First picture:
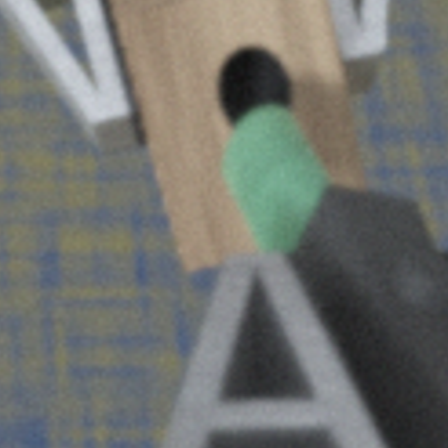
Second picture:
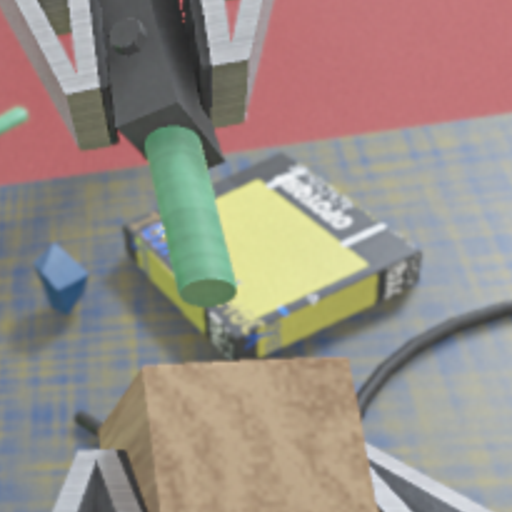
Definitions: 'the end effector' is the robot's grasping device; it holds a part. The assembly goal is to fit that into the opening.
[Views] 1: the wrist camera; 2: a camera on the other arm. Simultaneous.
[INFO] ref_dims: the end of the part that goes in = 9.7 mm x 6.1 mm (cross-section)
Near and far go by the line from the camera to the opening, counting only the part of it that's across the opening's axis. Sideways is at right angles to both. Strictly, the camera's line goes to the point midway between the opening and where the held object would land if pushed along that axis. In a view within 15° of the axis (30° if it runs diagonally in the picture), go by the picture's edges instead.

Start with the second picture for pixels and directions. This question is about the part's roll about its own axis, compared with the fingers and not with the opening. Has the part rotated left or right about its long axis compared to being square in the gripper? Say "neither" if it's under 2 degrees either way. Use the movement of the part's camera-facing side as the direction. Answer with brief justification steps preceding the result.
Across its leading end, its midline runs from [183, 301] to [234, 285]
Square in the fingers, that would run from [182, 298] to [235, 288]
So it's rolled about 18° left
Answer: left
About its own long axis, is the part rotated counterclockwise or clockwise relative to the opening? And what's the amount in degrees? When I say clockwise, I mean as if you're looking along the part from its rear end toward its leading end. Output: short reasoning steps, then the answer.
Across its leading end, its midline runs from [183, 301] to [234, 285]
Matched to the opening, that would run from [182, 296] to [234, 290]
So it's rolled about 31° clockwise
Answer: 31 degrees clockwise
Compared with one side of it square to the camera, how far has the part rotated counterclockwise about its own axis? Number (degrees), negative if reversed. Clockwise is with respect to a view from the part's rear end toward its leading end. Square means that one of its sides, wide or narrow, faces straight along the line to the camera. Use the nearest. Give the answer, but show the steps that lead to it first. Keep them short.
Across its leading end, its midline runs from [183, 301] to [234, 285]
Square to the camera, that would run from [182, 299] to [235, 287]
So it's rolled about 13° clockwise
Answer: -13
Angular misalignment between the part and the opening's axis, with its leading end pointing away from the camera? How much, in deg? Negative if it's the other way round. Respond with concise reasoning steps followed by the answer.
Leading end at [208, 293]
30 mm back along its center line: [156, 76]
If it were straight, that would be at [174, 63]
The difference has a component of 7.8 px away from the camera
At about 4.14 px/mm, that's 7.8 / 4.14 = 1.9 mm
Its rear end leans asin(1.9 / 30) = 4° that way, so its leading end points towards the camera
Answer: -4
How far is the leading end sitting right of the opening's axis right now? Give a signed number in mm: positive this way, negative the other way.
2.0
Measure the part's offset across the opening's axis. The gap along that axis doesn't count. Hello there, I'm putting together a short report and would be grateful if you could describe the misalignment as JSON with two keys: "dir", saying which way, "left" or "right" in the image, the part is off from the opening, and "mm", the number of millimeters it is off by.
{"dir": "right", "mm": 2.0}
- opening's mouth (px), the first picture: [254, 93]
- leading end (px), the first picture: [257, 147]
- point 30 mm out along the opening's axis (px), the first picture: [333, 260]
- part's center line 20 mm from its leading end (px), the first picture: [328, 280]
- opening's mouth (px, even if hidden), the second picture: [203, 389]
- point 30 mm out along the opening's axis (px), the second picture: [168, 146]
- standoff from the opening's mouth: 11.0 mm
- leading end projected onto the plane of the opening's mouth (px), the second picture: [222, 388]
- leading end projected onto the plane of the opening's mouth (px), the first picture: [233, 94]
